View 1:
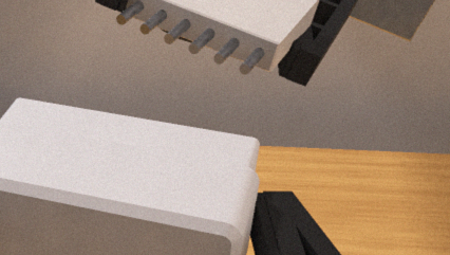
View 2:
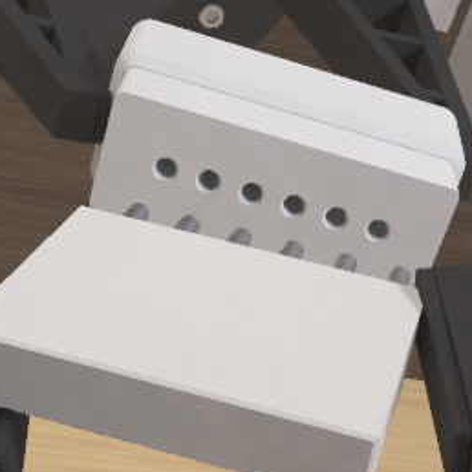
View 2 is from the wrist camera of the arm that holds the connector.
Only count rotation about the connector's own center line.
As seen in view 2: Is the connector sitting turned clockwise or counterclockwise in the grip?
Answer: Clockwise
